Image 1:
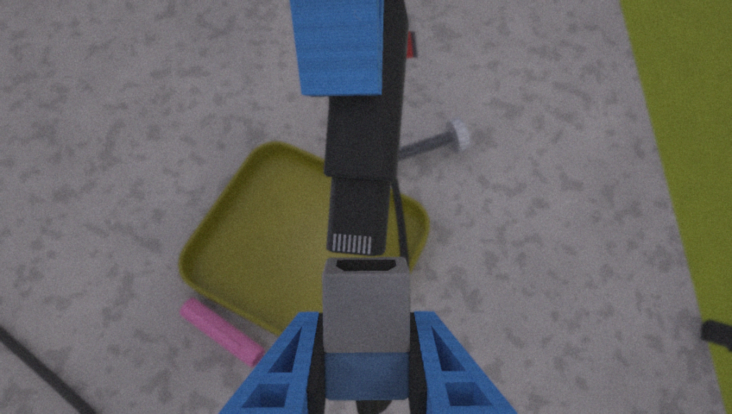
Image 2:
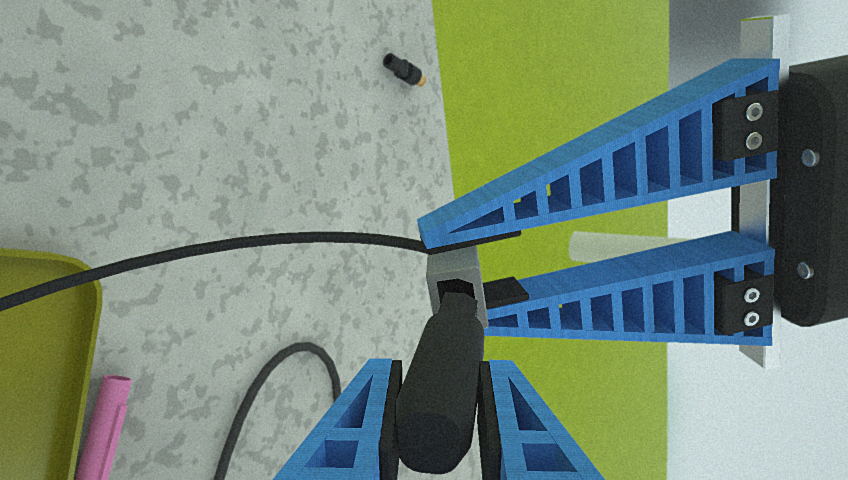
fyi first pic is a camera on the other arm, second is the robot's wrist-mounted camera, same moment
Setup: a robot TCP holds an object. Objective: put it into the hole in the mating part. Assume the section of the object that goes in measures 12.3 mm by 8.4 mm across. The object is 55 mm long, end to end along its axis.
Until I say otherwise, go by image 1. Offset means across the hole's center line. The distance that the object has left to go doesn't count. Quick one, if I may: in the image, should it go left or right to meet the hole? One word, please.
right
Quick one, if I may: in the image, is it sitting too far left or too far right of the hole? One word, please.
left
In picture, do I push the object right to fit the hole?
Yes
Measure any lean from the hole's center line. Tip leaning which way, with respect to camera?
Toward the camera.
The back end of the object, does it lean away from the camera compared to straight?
Yes
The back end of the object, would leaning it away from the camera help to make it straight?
No
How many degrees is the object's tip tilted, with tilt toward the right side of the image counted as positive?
-5°
